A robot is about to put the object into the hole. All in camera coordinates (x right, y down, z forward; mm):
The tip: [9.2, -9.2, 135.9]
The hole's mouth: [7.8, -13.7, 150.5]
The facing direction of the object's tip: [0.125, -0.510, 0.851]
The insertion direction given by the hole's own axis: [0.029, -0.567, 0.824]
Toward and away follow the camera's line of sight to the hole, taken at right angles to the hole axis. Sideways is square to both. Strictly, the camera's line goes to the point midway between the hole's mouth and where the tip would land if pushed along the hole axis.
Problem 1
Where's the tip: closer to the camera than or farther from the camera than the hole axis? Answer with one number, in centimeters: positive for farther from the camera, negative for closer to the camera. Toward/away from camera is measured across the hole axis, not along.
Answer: -0.45
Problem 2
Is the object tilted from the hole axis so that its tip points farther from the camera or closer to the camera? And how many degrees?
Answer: 4° farther
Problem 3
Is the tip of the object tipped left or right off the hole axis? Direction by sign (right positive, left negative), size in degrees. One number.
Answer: 5
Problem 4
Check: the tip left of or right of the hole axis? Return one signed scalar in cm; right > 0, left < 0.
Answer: 0.21
